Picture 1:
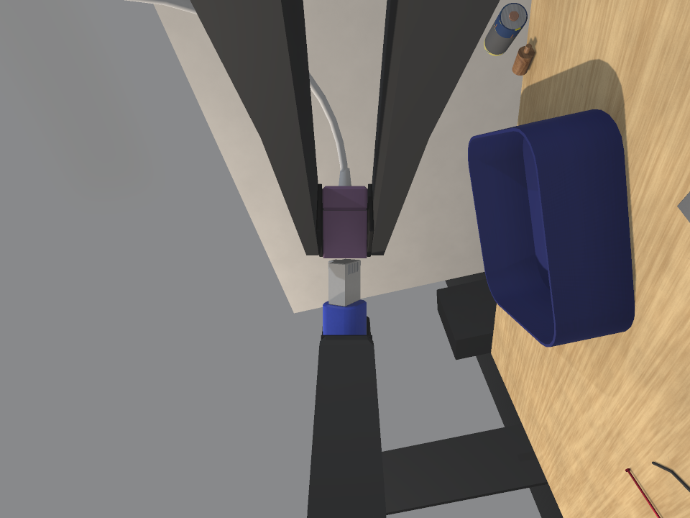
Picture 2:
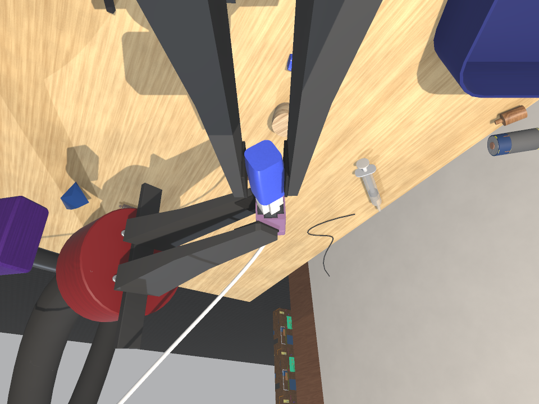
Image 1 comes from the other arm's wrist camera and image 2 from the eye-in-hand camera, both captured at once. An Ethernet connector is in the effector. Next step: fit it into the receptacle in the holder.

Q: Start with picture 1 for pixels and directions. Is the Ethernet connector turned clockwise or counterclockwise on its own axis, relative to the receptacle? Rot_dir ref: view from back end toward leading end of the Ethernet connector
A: counterclockwise
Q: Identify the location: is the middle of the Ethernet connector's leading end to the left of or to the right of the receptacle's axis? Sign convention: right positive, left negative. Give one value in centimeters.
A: 0.00
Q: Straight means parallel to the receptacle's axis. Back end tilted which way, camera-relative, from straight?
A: Toward the camera.
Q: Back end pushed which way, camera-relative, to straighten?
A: Away from the camera.
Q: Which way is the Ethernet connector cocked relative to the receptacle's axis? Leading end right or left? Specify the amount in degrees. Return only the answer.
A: 0°
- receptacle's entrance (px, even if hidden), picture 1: (344,254)
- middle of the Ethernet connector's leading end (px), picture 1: (345,261)
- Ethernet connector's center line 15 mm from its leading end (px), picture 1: (344,302)
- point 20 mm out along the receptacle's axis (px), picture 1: (344,308)
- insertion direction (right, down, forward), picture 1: [0.00, -0.98, -0.18]
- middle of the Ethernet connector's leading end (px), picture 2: (270,204)
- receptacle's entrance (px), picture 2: (270,206)
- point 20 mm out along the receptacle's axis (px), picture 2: (269,188)
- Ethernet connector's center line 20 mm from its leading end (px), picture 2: (267,185)
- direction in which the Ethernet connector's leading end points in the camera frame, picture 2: [0.07, 0.44, 0.89]
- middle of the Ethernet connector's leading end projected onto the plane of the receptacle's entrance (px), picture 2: (270,206)
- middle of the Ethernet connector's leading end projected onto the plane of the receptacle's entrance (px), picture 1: (345,254)
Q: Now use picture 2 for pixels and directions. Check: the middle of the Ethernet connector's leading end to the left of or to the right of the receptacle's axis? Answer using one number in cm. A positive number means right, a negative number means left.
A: 0.00
